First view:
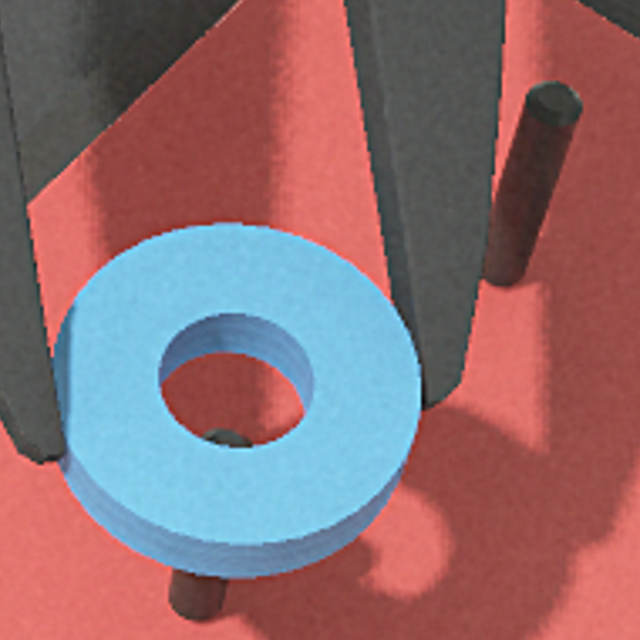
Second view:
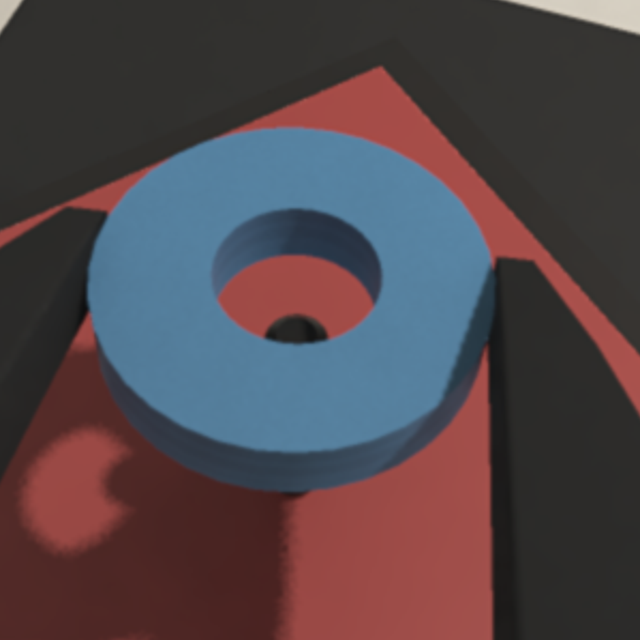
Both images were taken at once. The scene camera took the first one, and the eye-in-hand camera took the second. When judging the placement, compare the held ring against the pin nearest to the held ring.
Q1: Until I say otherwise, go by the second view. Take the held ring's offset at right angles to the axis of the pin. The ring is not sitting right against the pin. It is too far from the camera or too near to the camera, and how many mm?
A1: Too near to the camera, by 1 mm.
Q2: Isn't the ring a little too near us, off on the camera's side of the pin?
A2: Yes
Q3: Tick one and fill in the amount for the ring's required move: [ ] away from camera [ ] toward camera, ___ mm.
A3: Away from camera, 1 mm
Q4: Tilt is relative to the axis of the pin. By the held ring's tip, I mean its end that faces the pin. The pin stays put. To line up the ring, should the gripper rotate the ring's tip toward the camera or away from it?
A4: Rotate the tip 2.4° away from the camera.
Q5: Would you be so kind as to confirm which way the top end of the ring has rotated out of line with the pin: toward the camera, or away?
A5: Away
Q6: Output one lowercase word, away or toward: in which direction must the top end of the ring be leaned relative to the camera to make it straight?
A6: toward
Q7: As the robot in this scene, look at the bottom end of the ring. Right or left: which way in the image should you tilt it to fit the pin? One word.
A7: right
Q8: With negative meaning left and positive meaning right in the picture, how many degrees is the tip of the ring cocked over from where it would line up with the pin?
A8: -1.5°
